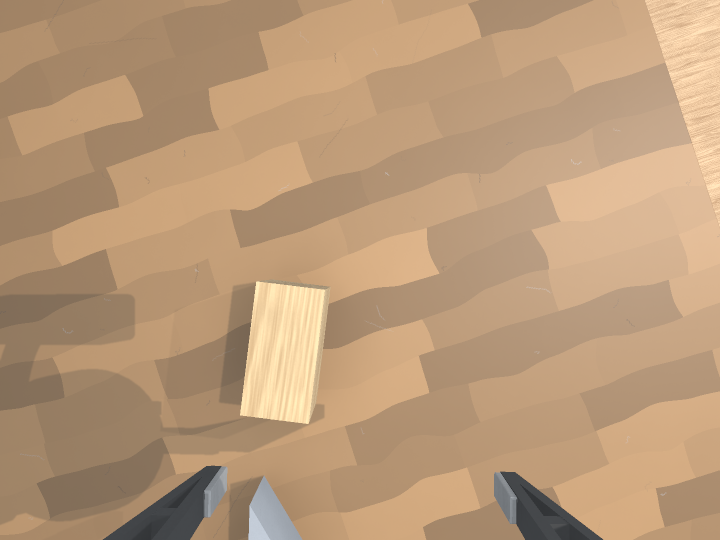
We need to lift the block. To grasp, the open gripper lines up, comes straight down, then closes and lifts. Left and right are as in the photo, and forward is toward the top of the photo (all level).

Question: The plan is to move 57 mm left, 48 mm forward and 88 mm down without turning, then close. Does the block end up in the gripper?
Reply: Yes
